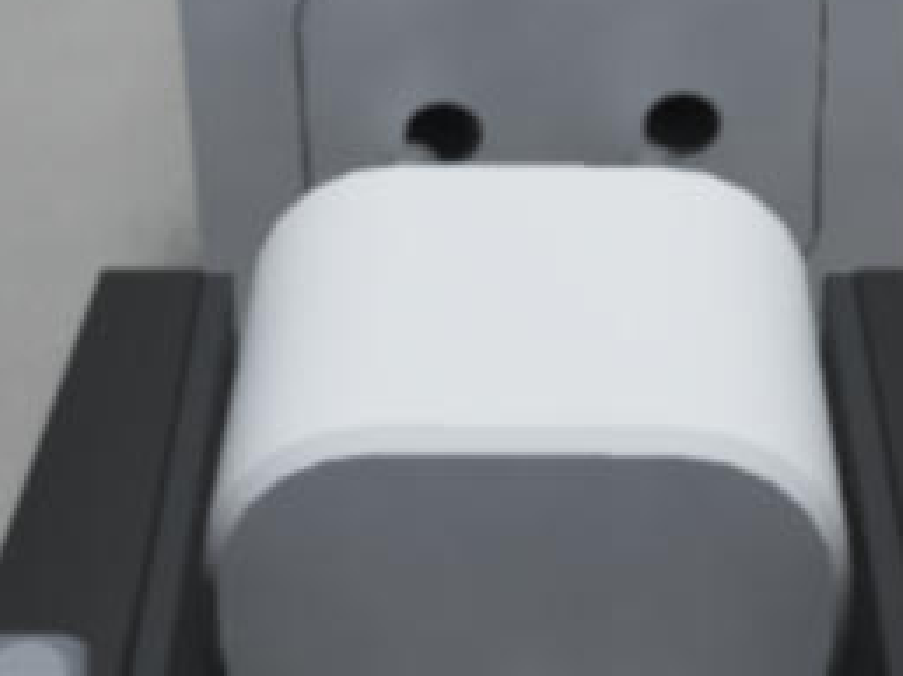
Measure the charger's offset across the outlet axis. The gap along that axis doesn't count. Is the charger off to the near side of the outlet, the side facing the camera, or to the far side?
far

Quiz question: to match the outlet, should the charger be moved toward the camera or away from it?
Toward it

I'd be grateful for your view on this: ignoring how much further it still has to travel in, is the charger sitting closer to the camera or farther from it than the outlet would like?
farther

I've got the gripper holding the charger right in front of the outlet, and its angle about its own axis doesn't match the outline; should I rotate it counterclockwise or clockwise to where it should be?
Rotate it 1.5° counterclockwise.

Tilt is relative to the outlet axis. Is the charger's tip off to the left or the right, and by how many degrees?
The right, 2.1°

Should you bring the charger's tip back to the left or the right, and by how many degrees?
The left, 2.1°

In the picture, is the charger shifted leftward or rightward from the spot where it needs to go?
It's shifted leftward.

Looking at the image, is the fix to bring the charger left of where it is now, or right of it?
The fix is to bring it right.

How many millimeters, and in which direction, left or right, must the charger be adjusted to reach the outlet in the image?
3 mm, right

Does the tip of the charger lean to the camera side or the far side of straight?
It leans to the far side, by 3.6°.

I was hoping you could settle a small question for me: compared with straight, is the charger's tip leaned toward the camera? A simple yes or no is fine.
No
